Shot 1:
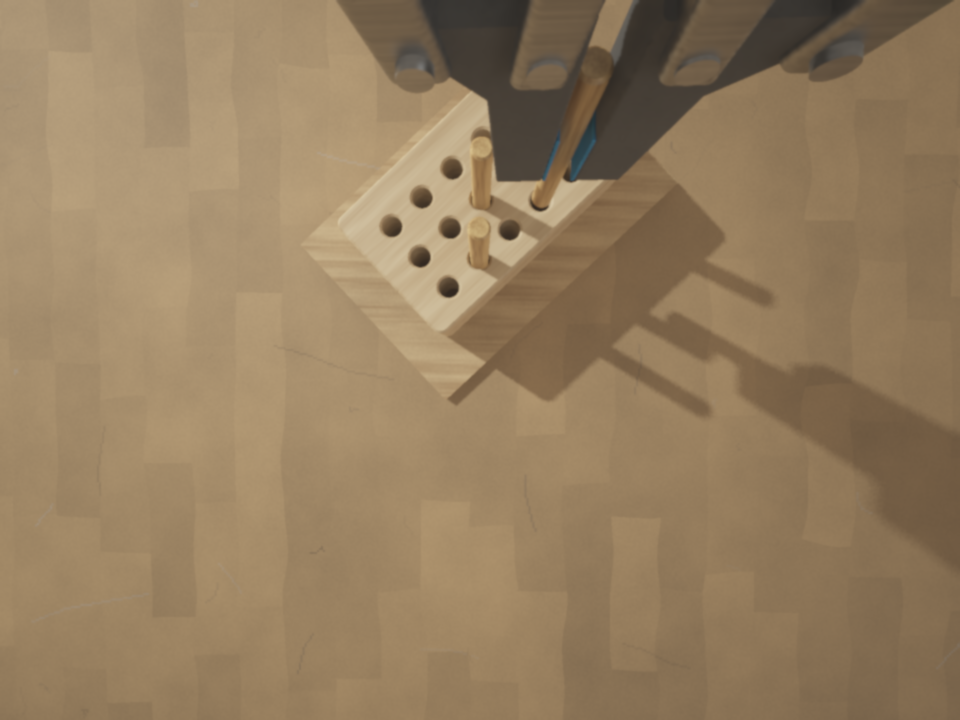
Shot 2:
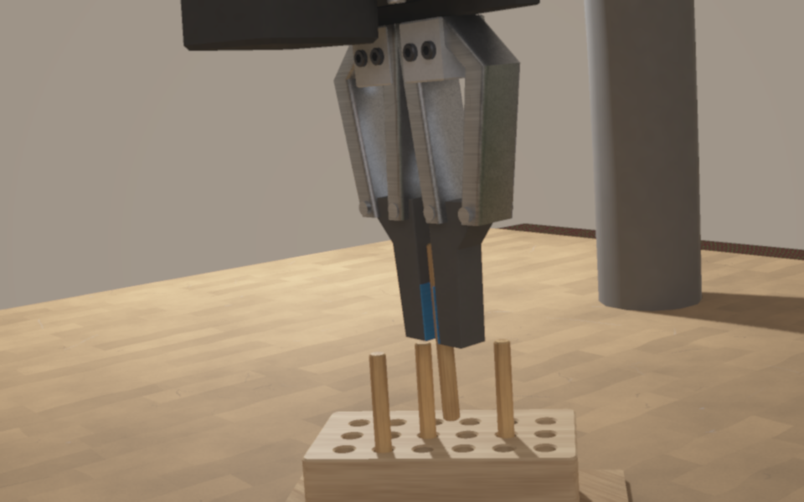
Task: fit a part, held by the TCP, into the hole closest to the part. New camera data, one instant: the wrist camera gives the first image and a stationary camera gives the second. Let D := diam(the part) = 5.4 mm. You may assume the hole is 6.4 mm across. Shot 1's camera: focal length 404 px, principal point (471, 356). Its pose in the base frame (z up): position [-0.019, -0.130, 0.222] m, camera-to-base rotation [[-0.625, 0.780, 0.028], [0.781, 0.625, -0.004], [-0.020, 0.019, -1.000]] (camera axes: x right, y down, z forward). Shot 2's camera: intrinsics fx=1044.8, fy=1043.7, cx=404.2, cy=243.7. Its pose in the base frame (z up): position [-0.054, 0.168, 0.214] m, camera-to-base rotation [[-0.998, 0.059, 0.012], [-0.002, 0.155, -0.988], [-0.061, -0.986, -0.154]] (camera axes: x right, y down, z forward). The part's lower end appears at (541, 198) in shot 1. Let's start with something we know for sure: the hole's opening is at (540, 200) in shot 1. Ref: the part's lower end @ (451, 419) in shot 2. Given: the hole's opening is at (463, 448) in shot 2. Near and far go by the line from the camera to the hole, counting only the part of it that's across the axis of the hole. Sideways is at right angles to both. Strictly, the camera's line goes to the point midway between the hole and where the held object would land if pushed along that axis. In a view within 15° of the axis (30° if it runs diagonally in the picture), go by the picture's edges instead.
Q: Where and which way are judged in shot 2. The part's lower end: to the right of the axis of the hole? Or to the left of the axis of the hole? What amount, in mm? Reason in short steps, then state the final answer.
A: Tip at (451, 419), hole at (463, 448)
Gap along the axis ≈ 9.9 mm
Pushed straight in, it lands at (453, 449)
Its miss has a component of 10.1 px left
Scale that way ≈ 3.23 px/mm
Offset = 10.1 / 3.23 = 3.1 mm
Answer: Left, 3.1 mm
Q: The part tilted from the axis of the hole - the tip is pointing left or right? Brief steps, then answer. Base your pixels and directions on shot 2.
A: Tip at (451, 419)
20 mm back along its center line: (446, 356)
If it were straight, that would be at (448, 356)
The difference has a component of 2.3 px left
At about 3.28 px/mm, that's 2.3 / 3.28 = 0.7 mm
Its top leans asin(0.7 / 20) = 2° that way, so its tip points right
Answer: Right
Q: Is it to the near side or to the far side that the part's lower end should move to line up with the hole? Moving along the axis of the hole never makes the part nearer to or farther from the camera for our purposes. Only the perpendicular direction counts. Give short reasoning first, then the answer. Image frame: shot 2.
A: Shot 2: tip at (451, 419), hole at (463, 448)
Shot 1: tip at (541, 198), hole at (540, 200)
Let g be the gap along the axis, d the offset away from shot 2's camera, and s the offset to the right in shot 2
s ≈ -3.1 mm
In shot 2 it looks 9.0 mm out along the axis: 0.94 g + 0.34 d = 9.0
In shot 1 it looks -0.1 mm across the axis (right is positive): -0.95 d + 0.31 s = -0.1
Solving: g = 9.9 mm, d = -0.9 mm
Answer: Far side
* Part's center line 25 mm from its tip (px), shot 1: (557, 158)
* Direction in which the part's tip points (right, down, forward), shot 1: [0.04, -0.05, 1.00]
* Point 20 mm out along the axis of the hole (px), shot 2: (460, 386)
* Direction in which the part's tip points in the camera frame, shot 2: [0.10, 0.98, 0.16]
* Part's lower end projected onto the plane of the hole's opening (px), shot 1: (536, 210)
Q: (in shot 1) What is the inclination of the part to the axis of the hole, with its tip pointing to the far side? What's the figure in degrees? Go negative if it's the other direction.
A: 2
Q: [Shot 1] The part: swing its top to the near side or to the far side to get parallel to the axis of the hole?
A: Far side
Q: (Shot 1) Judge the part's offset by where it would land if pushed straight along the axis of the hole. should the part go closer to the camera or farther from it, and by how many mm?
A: farther from the camera, 3.3 mm
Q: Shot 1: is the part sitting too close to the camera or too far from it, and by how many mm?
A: too close to the camera, 3.3 mm
